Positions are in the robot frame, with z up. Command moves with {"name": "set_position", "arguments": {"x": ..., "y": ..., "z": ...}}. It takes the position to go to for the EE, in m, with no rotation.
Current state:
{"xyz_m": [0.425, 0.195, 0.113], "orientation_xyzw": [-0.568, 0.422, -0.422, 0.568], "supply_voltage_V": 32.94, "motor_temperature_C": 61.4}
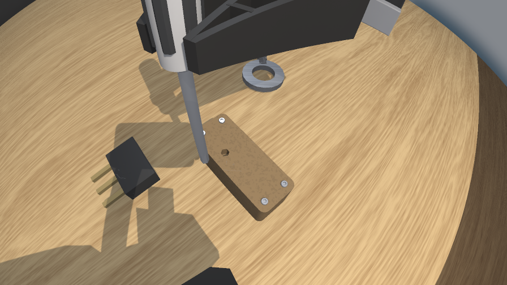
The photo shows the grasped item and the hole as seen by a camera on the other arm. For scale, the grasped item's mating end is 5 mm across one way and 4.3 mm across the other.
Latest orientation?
[-0.568, 0.422, -0.422, 0.568]
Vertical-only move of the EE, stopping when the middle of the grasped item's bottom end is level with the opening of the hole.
{"name": "set_position", "arguments": {"x": 0.425, "y": 0.195, "z": 0.108}}
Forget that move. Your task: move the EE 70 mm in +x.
{"name": "set_position", "arguments": {"x": 0.495, "y": 0.195, "z": 0.113}}
